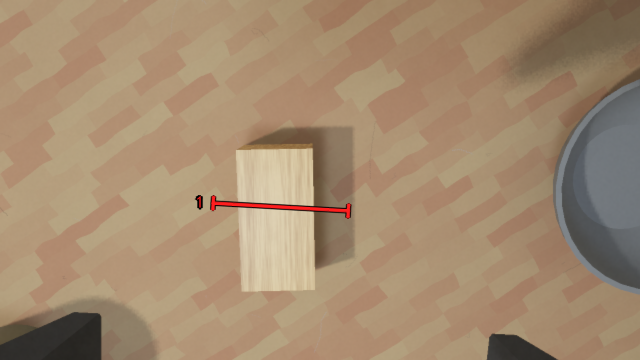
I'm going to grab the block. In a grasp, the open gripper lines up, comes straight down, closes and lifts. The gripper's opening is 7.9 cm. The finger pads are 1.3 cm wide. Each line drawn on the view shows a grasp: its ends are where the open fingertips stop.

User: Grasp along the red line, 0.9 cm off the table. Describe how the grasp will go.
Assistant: It's held firmly, and lifts cleanly.
